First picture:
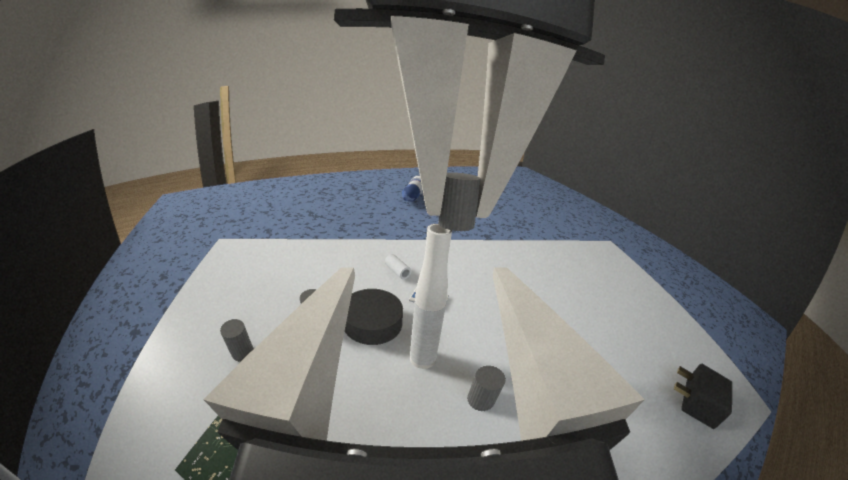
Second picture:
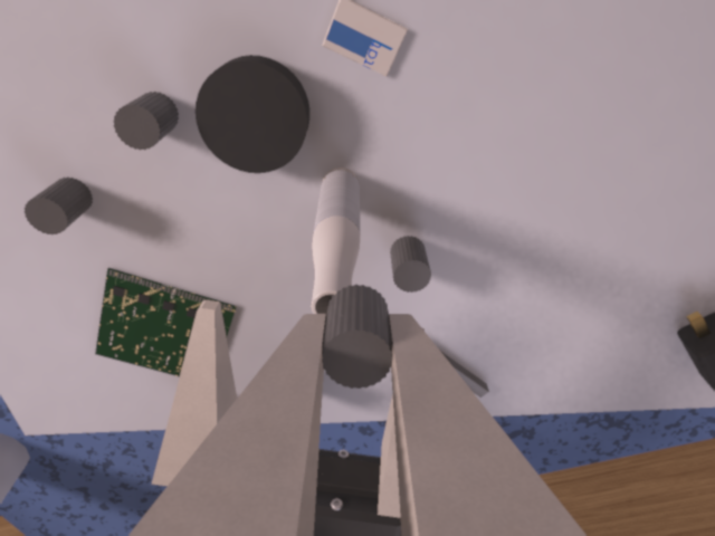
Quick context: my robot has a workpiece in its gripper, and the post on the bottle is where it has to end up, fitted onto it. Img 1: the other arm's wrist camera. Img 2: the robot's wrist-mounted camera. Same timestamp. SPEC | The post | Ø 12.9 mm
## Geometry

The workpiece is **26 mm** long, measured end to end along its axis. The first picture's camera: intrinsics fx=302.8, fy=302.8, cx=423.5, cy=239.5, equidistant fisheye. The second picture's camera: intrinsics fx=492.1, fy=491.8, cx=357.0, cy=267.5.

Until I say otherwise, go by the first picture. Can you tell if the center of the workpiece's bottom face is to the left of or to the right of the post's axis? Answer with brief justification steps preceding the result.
Leading end at x=456, y=224, post at x=439, y=228
Gap along the axis ≈ 2.6 mm
Pushed straight on, it lands at x=455, y=229
Its miss has a component of 15.7 px to the right
Scale that way ≈ 1.89 px/mm
Offset = 15.7 / 1.89 = 8.3 mm
Answer: Right
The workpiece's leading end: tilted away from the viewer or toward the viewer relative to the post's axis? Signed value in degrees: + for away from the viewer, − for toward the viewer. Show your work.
If it were straight, the workpiece would be seen about 65° from end-on
It's seen about 71° from end-on
Its tail end leans 71 - 65 = 6° away from the viewer, so its leading end points toward the viewer
Answer: -6
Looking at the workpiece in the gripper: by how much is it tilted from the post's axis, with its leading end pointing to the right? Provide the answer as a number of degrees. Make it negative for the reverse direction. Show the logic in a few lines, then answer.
Leading end at x=456, y=224
20 mm back along its center line: x=460, y=187
If it were straight, that would be at x=461, y=188
The difference has a component of 1.3 px to the left
At about 1.98 px/mm, that's 1.3 / 1.98 = 0.7 mm
Its tail end leans asin(0.7 / 20) = 2° that way, so its leading end points to the right
Answer: 2
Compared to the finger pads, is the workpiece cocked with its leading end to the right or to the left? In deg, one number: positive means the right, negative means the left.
1
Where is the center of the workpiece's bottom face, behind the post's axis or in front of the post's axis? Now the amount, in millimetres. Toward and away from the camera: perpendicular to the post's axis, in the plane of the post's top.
Behind, 2.4 mm
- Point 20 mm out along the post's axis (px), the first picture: x=444, y=193
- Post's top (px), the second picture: x=331, y=307
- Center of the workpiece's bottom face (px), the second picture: x=357, y=311
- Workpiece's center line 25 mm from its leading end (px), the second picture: x=357, y=357
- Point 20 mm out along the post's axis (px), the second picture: x=328, y=348
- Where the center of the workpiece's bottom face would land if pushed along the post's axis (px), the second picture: x=357, y=306
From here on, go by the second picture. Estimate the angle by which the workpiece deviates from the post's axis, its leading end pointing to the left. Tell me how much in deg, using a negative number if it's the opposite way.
-1
